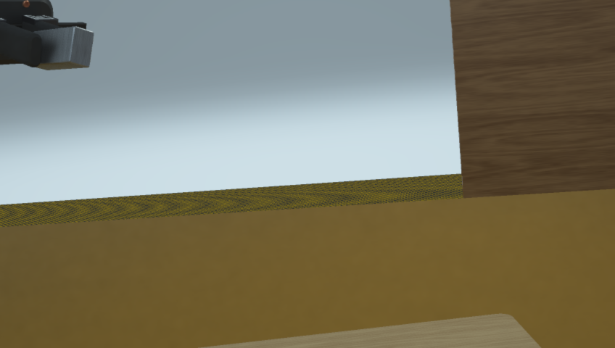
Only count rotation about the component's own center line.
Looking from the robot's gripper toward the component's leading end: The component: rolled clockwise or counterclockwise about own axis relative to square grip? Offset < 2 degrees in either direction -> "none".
Counterclockwise

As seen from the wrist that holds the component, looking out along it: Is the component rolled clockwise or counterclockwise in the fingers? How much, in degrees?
Counterclockwise, 16 degrees

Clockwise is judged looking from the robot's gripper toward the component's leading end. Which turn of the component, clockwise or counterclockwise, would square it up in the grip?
Clockwise
